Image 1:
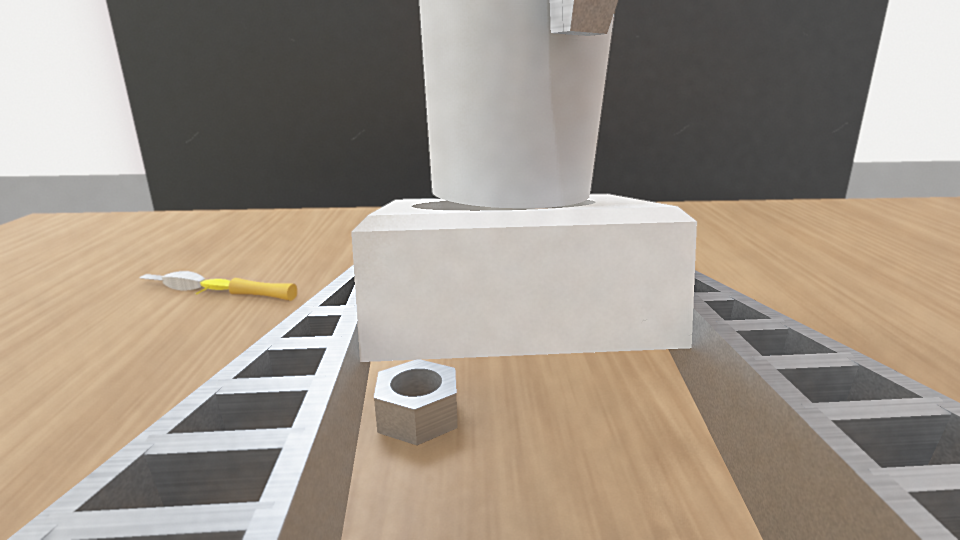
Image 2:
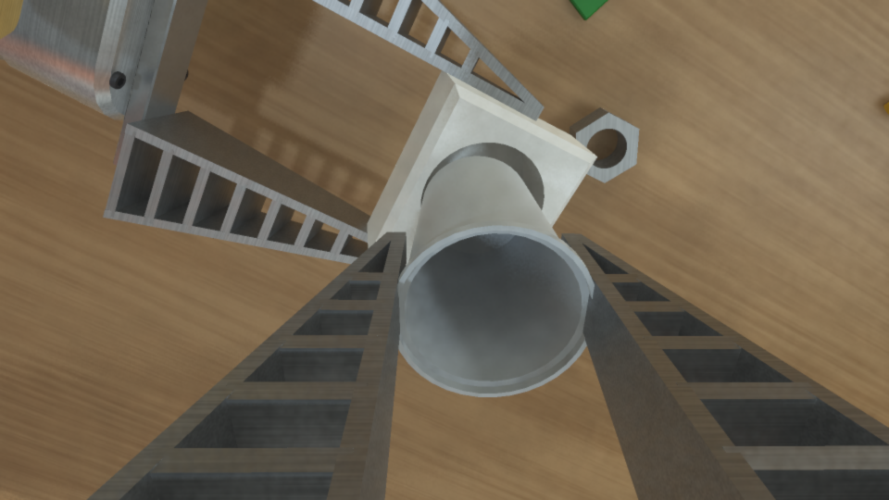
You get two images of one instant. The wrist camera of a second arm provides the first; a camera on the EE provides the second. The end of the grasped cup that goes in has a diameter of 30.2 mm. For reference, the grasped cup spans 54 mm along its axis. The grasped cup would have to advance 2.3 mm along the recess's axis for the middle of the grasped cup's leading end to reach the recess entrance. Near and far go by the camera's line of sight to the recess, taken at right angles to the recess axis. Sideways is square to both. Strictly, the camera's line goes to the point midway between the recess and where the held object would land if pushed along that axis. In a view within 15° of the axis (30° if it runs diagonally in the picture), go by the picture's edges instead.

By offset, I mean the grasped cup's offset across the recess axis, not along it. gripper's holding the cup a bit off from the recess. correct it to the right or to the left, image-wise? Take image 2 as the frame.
to the right
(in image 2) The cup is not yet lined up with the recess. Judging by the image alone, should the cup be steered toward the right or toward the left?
Toward the right
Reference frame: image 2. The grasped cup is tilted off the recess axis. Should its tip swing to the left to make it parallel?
Yes
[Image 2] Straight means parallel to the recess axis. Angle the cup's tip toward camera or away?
toward
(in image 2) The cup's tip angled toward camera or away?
away
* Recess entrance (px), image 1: (503, 203)
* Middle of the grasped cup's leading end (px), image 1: (510, 192)
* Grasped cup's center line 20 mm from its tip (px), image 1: (514, 83)
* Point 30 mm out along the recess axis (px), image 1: (500, 44)
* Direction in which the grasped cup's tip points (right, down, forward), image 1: [-0.02, 0.95, 0.30]
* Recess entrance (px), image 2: (483, 203)
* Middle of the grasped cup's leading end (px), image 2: (475, 207)
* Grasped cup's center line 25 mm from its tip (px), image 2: (482, 248)
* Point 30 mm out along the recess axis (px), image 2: (510, 255)
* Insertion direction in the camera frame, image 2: [-0.16, -0.48, 0.86]
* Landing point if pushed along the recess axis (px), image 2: (474, 204)
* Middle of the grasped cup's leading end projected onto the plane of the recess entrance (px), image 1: (510, 203)
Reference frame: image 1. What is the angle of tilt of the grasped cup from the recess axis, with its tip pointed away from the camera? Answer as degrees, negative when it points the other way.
8
